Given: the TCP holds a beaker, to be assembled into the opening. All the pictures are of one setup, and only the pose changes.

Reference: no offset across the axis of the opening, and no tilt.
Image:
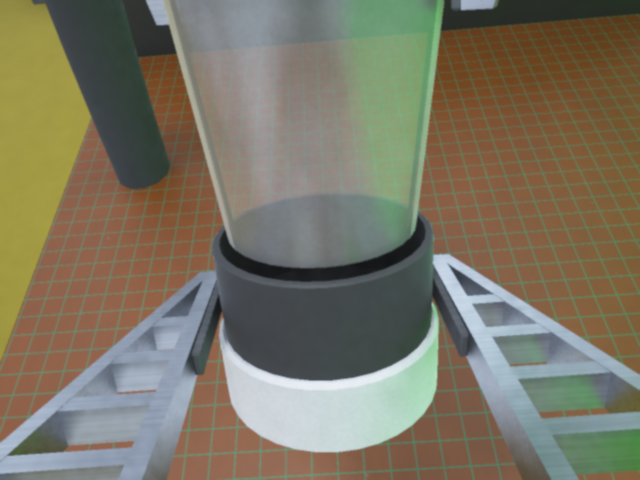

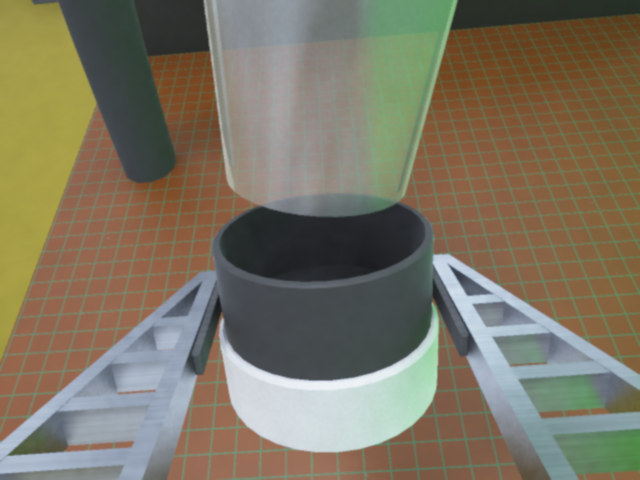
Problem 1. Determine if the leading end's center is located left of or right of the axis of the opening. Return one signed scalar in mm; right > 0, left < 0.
-0.2
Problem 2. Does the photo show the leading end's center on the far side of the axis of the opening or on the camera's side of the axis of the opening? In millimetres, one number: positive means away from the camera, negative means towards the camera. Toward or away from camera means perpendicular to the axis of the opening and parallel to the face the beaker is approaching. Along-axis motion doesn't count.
+9.3
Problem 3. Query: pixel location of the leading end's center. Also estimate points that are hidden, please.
[317, 178]

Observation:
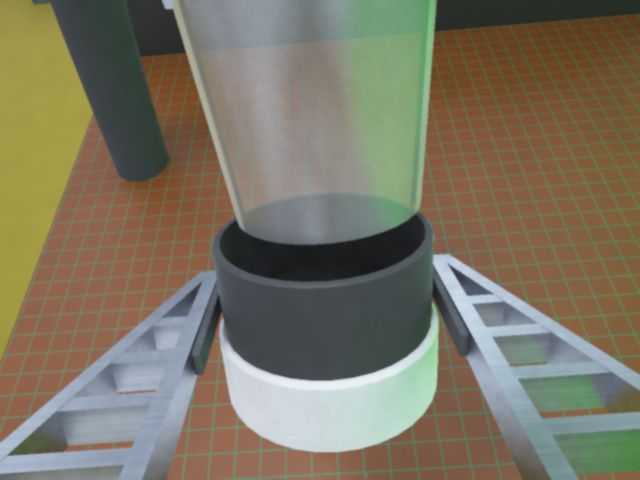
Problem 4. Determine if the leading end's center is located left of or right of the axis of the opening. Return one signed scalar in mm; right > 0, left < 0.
+1.7
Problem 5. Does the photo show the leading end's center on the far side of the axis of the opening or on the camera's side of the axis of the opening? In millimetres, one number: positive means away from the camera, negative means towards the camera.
+4.3
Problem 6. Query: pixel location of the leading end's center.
[328, 206]

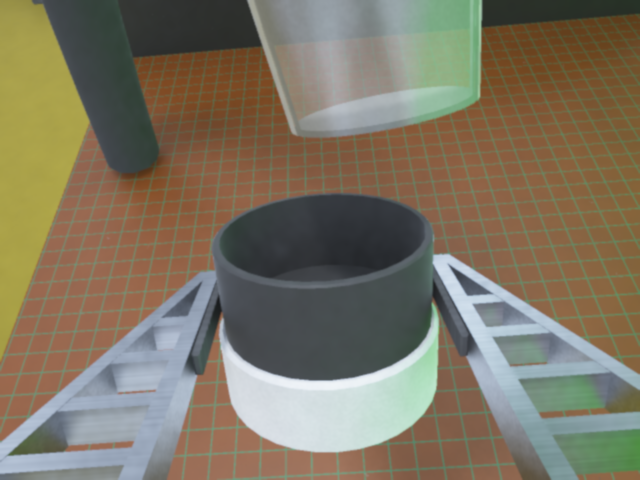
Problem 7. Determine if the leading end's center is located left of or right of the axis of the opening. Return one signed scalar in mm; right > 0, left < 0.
+13.9
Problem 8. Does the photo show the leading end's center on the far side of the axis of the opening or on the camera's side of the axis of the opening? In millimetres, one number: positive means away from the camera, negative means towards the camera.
+10.3
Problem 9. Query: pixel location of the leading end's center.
[382, 111]

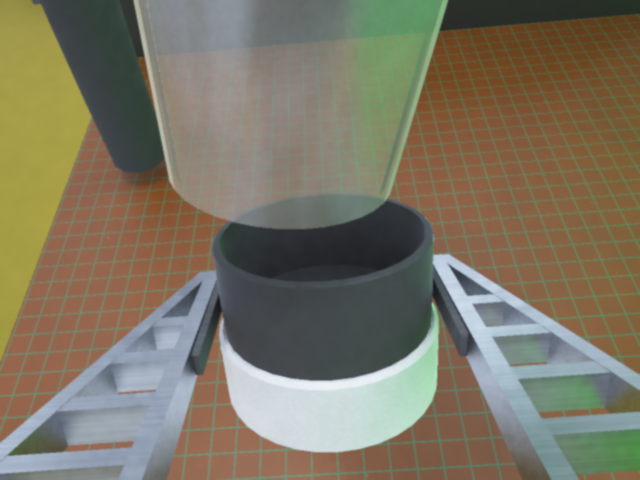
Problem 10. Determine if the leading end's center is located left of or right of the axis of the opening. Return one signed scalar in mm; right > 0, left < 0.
-6.6
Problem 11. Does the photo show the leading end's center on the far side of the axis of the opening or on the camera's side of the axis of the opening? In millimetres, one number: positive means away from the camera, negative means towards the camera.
-11.5
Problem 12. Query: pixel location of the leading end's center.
[282, 170]

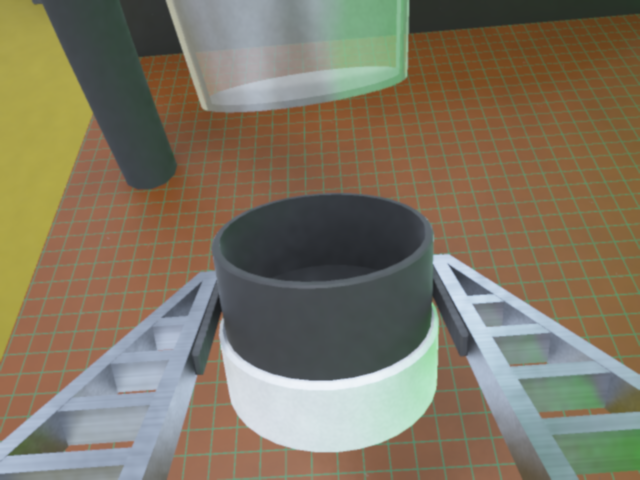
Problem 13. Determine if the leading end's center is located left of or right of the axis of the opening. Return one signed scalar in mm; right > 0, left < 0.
-1.5
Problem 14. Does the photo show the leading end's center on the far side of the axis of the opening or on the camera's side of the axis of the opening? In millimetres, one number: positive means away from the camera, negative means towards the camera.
+1.9
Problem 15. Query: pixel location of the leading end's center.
[303, 88]

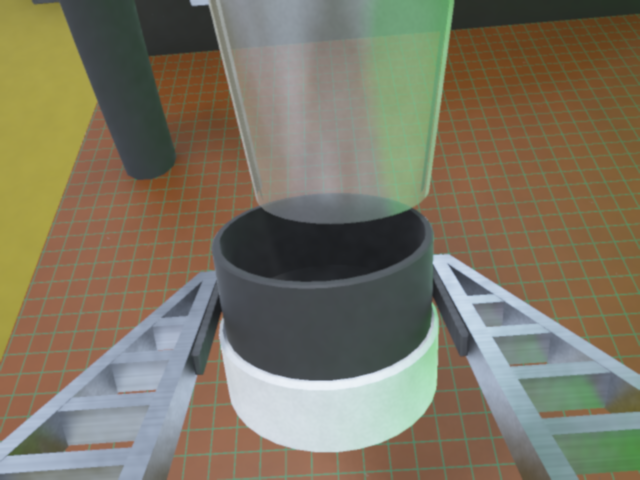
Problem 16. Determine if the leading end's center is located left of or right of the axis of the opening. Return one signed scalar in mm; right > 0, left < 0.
+5.0
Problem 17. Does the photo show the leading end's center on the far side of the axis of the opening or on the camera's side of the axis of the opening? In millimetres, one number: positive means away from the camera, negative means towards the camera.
+12.7
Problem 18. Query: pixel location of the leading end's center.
[342, 188]

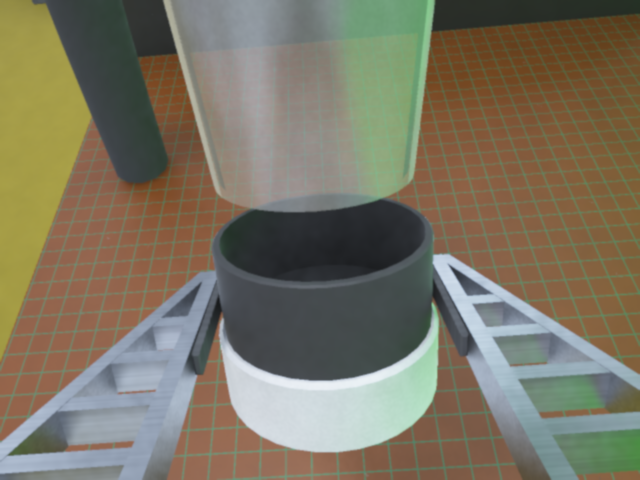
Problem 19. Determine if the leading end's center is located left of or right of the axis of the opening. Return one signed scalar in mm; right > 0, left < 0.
-0.8
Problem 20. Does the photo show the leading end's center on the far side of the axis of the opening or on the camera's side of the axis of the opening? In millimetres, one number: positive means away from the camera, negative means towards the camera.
-1.5
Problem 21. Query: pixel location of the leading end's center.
[313, 174]
